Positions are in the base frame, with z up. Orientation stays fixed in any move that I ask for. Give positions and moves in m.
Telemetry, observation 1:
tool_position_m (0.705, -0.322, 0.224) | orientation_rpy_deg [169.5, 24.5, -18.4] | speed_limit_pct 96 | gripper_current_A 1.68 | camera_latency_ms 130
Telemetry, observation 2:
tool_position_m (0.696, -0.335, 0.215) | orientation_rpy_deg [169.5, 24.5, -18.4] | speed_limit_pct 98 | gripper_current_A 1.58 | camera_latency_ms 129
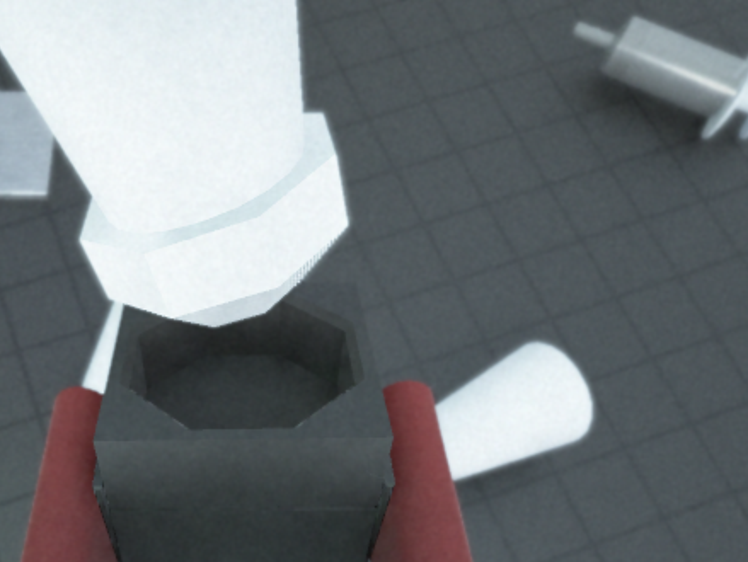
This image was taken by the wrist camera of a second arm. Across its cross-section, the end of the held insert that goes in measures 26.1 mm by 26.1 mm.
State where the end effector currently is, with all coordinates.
(0.696, -0.335, 0.215)
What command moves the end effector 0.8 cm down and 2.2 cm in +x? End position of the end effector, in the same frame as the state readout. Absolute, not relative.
(0.718, -0.335, 0.207)
